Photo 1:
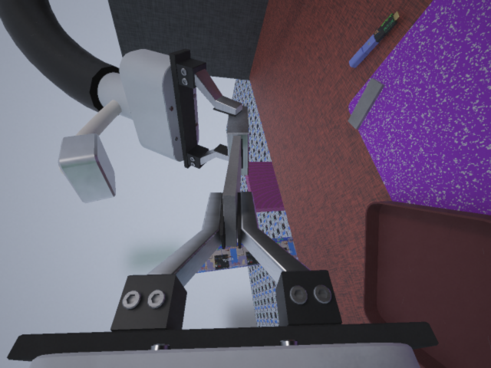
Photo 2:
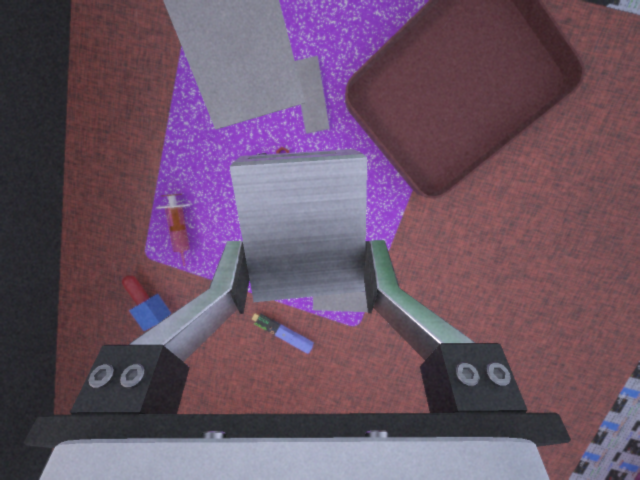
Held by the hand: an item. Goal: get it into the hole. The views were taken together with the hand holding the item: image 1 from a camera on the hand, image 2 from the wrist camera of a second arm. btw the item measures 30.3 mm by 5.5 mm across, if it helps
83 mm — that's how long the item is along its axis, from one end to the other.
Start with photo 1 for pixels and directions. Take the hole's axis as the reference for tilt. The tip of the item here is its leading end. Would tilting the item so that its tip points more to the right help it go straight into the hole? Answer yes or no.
no
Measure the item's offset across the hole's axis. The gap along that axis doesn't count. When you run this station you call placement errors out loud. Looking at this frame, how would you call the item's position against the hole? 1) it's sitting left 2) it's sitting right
1
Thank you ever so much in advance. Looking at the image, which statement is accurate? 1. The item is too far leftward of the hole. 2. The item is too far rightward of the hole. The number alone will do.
1
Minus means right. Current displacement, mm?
1.6 mm
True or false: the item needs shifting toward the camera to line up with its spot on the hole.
False
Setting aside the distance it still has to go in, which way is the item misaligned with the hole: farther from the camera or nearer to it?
Nearer
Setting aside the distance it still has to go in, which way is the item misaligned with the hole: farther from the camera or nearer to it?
Nearer
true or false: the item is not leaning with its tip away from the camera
false
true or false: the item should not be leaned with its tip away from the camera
true
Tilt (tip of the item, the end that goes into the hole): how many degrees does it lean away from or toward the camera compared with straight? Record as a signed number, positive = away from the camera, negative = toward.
12°
